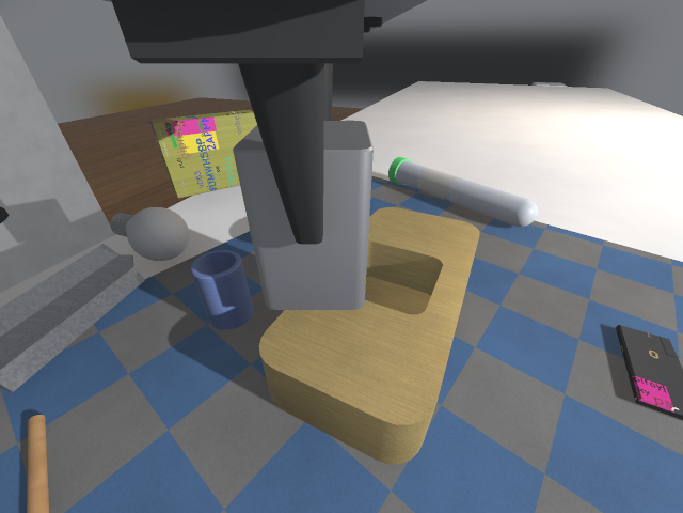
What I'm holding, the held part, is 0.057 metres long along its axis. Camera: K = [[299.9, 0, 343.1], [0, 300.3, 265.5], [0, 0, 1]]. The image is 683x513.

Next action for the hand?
Twist the held part 26° clockwise, as seen from its top. Shift the held part 29 mm right and 7 mm to the far side. Then push it straight in.
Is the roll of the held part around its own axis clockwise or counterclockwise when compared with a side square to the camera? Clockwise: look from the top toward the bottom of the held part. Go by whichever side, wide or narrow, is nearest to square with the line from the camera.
Clockwise
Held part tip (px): (317, 278)
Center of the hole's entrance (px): (387, 272)
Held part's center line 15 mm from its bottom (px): (315, 248)
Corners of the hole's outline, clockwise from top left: (362, 238), (445, 259), (422, 319), (322, 286)
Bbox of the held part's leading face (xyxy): [265, 254, 363, 309]
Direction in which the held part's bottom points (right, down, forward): [0.00, 0.80, 0.59]
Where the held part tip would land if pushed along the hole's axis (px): (318, 281)
